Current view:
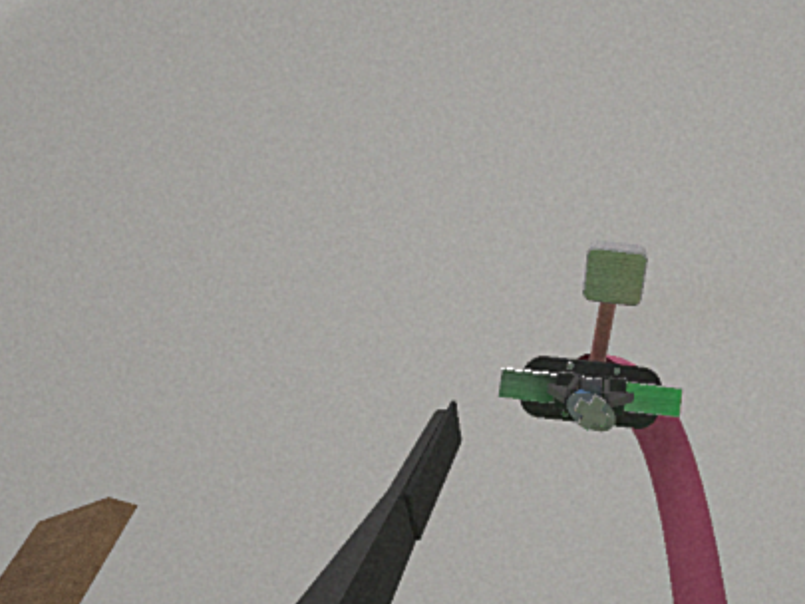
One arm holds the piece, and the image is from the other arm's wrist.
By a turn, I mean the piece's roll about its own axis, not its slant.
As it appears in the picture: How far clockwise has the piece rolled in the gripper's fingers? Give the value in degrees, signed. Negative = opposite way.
25

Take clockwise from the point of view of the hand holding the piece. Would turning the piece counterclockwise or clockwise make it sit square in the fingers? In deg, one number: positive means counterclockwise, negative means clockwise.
-25

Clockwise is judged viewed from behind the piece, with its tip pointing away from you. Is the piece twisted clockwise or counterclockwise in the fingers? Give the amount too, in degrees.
counterclockwise, 25°

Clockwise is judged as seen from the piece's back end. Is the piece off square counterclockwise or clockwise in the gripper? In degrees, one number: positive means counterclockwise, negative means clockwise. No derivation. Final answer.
25
